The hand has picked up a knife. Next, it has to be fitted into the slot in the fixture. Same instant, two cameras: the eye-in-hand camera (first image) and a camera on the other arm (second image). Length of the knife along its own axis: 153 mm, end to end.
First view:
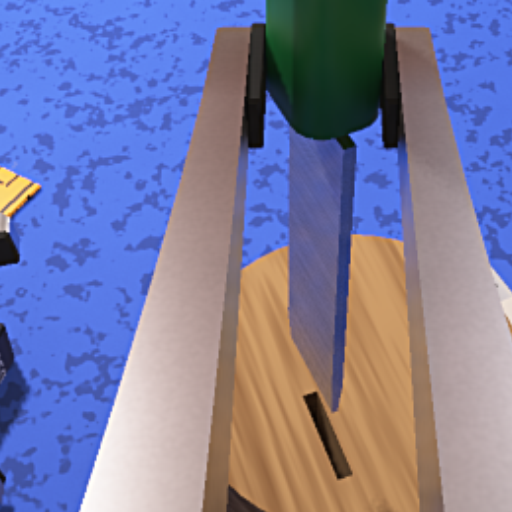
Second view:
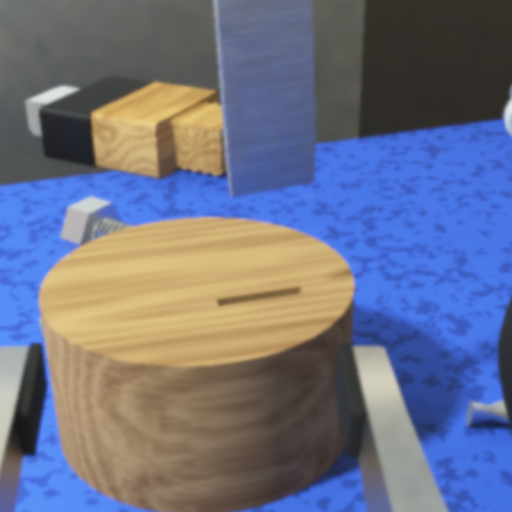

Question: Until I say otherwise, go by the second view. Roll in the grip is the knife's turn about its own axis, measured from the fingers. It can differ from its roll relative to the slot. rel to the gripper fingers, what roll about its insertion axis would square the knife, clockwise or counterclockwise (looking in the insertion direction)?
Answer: clockwise

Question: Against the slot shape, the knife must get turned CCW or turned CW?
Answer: CW

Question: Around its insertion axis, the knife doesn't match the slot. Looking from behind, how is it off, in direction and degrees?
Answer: Counter-clockwise by 3.9°

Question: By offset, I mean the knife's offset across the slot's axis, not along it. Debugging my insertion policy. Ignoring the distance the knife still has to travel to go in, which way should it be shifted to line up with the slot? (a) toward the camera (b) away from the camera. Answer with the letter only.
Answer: b

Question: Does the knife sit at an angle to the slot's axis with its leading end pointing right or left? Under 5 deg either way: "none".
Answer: none

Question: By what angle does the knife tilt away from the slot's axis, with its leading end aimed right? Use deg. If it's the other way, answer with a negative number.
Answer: 2.5

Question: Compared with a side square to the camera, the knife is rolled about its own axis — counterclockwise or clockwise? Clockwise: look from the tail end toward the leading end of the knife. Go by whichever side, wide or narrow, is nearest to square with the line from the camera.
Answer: counterclockwise

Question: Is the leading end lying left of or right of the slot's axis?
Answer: right
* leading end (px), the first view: [313, 373]
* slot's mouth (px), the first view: [327, 434]
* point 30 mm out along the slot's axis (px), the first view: [328, 350]
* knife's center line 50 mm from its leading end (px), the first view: [319, 183]
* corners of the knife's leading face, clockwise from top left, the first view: [291, 337], [296, 335], [337, 411], [332, 413]
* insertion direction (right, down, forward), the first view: [-0.01, 0.76, 0.65]
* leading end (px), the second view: [272, 189]
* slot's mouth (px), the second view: [260, 296]
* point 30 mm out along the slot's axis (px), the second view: [259, 172]
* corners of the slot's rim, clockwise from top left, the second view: [215, 299], [300, 286], [304, 293], [219, 306]
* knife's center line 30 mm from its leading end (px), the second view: [265, 45]
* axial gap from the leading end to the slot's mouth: 27.3 mm
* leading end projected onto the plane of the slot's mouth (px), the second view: [273, 302]
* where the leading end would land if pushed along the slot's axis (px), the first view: [313, 448]

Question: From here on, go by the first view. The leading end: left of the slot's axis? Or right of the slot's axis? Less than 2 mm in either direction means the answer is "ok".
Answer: left

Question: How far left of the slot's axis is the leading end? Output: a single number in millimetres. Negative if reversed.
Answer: 2.8

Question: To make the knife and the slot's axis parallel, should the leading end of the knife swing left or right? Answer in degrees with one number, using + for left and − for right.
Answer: -1.1
